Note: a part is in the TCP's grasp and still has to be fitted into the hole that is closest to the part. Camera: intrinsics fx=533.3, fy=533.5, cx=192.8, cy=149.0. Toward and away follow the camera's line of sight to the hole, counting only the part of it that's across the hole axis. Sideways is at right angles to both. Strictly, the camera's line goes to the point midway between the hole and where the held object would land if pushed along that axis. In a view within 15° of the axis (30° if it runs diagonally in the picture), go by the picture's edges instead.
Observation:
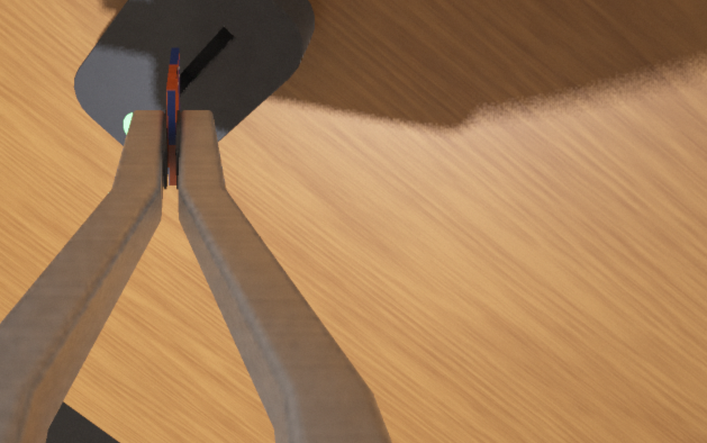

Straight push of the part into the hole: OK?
No. Tilt the part's back end 12.0° left and 16.1° to the far side, pivoting on its leading end. Roll it 39.6° clockwise, as seen from its back end. Move the part 4 mm to the near side. Then guide it straight in.

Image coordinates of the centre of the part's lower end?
[176, 89]

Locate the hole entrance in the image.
[200, 62]

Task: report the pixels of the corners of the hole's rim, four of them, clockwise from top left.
[223, 27], [234, 37], [180, 94], [169, 85]

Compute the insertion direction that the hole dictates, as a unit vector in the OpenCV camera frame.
[0.33, -0.51, 0.80]

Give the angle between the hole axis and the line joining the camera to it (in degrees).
29.4

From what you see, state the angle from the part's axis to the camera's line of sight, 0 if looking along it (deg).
20.8

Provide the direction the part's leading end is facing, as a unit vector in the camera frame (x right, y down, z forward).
[0.00, -0.46, 0.89]

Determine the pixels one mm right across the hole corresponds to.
3.4

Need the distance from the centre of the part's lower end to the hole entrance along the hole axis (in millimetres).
13

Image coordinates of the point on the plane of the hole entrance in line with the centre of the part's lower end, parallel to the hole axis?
[191, 71]
